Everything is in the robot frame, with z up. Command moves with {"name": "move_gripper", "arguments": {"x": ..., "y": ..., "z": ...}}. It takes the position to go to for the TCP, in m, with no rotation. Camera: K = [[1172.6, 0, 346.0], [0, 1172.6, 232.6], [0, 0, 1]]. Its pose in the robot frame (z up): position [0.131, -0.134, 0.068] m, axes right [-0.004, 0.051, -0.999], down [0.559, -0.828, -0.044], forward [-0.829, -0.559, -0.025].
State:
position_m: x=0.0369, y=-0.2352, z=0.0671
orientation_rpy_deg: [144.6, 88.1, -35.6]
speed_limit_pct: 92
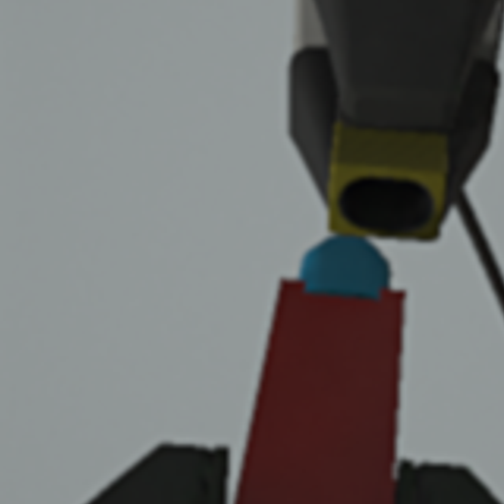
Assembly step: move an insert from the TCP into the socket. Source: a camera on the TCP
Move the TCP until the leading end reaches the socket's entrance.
{"name": "move_gripper", "arguments": {"x": 0.0321, "y": -0.2295, "z": 0.0616}}

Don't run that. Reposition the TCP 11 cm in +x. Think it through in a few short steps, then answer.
Now at x=0.0369, y=-0.2352, z=0.0671
Move by x=0.1100, y=0.0000, z=0.0000
x: 0.0369 + 0.1100 = 0.1469
y: -0.2352 + 0.0000 = -0.2352
z: 0.0671 + 0.0000 = 0.0671
Final answer: {"name": "move_gripper", "arguments": {"x": 0.1469, "y": -0.2352, "z": 0.0671}}

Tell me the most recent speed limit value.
92%
